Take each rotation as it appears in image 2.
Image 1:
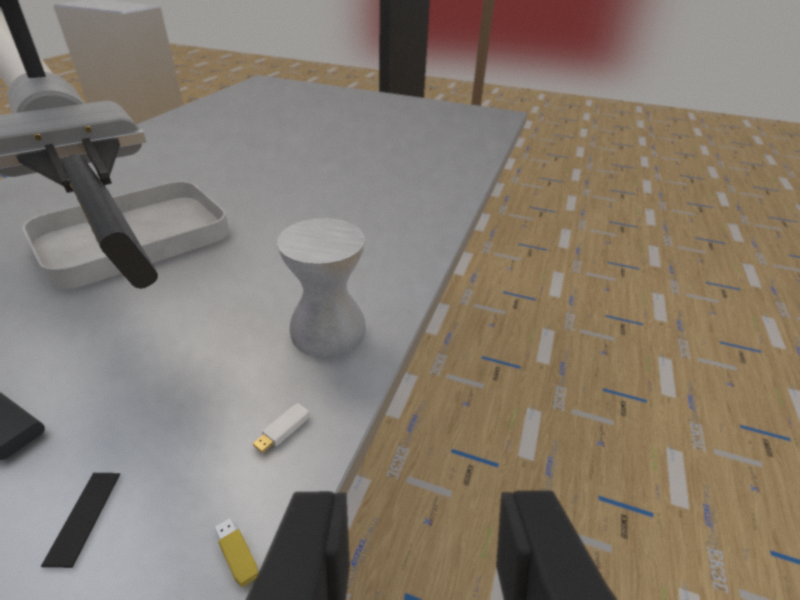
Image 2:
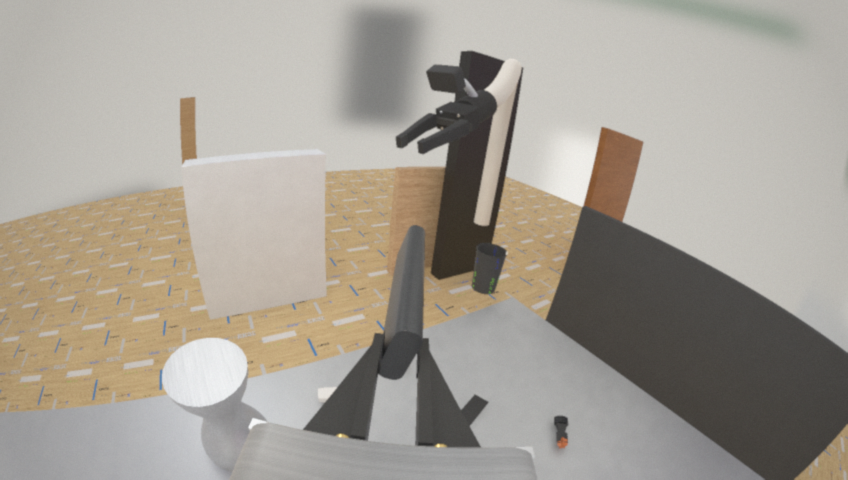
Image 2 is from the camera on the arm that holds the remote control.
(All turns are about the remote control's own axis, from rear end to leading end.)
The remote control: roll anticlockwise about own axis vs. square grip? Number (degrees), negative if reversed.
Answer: -17
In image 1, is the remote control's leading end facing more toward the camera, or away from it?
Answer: Toward
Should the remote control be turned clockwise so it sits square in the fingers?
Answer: No
